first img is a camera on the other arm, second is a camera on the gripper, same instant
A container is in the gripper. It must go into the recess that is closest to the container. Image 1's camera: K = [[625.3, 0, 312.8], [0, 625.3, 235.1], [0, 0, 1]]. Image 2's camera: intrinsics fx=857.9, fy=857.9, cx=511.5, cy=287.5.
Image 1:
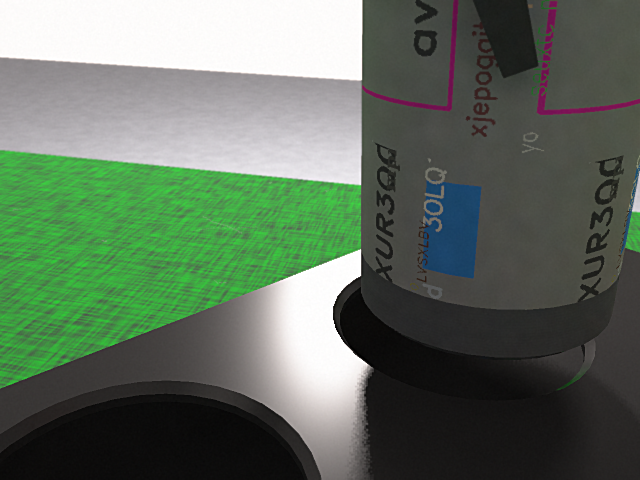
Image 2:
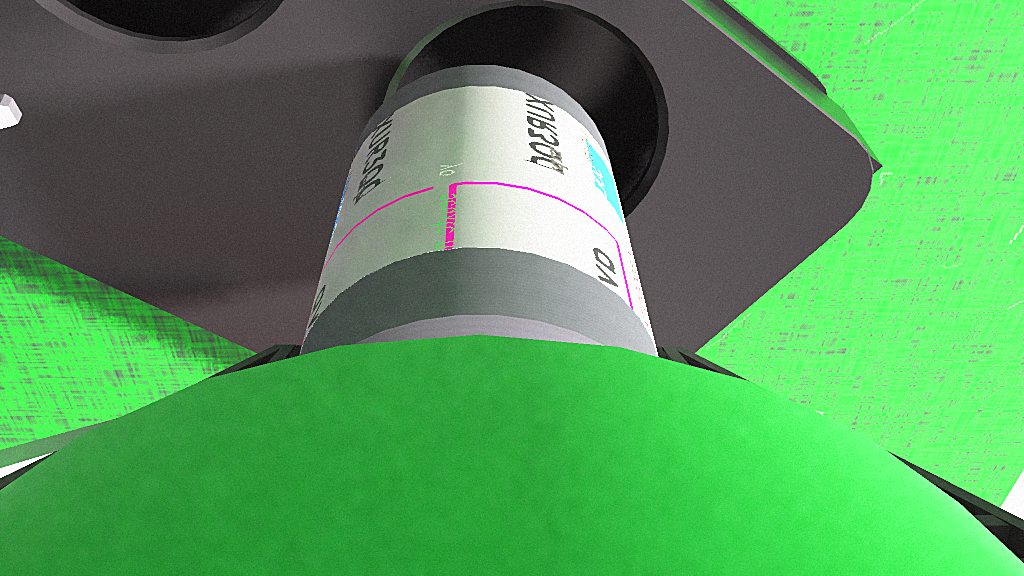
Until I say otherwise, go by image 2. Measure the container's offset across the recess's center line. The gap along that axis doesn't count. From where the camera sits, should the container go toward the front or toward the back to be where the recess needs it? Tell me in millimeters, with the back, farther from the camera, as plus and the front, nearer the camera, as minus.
-3.2 mm

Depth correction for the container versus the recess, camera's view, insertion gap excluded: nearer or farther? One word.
nearer

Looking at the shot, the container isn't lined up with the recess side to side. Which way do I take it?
Right

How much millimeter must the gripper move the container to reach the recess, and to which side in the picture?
10.0 mm to the right

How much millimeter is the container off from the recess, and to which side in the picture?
10.0 mm to the left

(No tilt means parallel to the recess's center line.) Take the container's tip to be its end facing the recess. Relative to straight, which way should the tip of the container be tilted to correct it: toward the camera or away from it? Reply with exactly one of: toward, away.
toward

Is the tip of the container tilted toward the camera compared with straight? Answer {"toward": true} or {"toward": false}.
{"toward": false}
